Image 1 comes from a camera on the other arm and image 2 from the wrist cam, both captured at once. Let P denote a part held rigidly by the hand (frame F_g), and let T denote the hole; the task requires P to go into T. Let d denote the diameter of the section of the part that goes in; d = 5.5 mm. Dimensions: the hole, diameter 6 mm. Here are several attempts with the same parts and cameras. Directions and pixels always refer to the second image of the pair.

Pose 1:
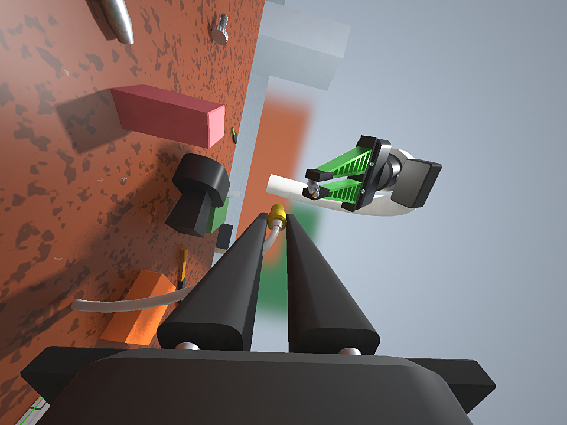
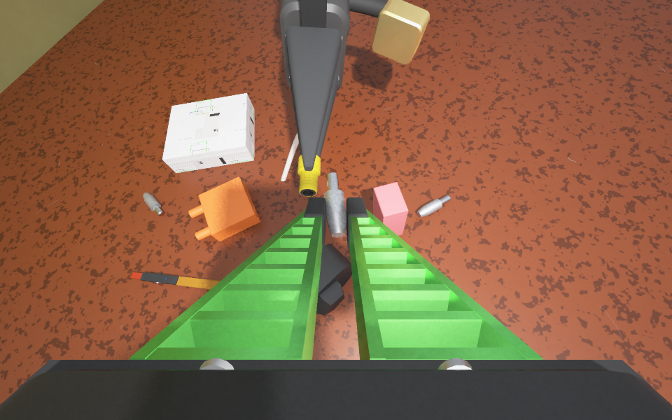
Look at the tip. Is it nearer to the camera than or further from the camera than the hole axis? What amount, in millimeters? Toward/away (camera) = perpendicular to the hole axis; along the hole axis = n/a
29.8 mm nearer
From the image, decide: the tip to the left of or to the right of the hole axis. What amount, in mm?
12.2 mm right
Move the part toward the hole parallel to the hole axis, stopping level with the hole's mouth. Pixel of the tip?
(331, 165)
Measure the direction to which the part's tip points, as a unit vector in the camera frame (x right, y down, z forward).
[-0.10, -0.90, 0.43]

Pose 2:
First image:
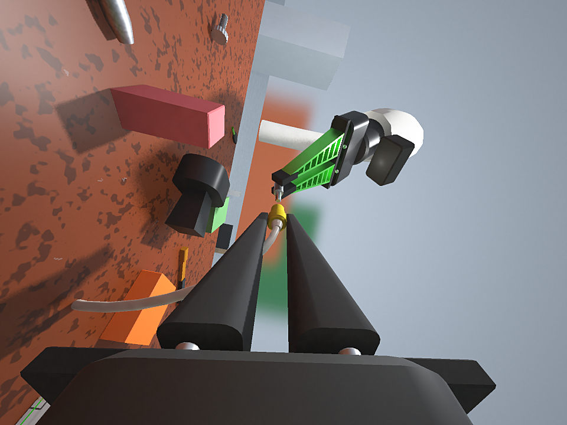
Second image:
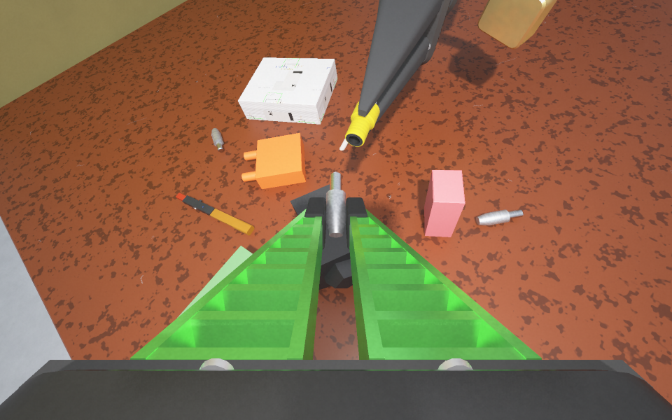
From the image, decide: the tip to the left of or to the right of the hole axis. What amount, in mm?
1.4 mm left
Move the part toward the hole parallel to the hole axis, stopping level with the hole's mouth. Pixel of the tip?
(351, 139)
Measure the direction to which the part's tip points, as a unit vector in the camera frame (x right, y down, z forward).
[0.00, -0.90, 0.43]

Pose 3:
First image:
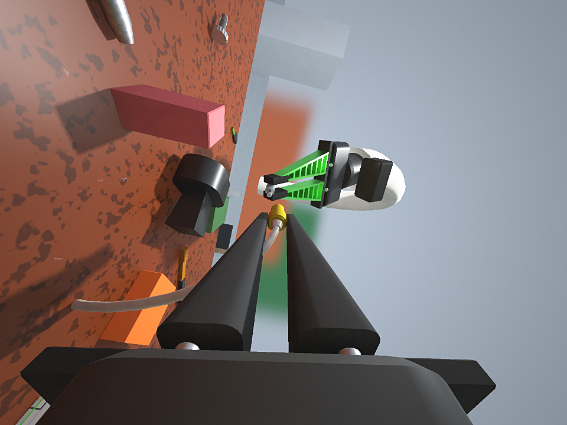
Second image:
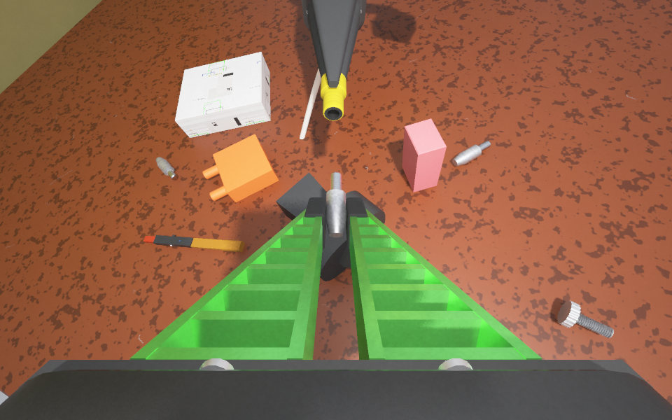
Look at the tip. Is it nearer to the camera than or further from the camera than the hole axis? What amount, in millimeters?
8.9 mm further
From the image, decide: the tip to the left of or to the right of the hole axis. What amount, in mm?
1.4 mm right
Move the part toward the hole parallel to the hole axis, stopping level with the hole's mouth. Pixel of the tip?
(336, 126)
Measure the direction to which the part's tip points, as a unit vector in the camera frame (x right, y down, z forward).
[0.00, -0.90, 0.43]
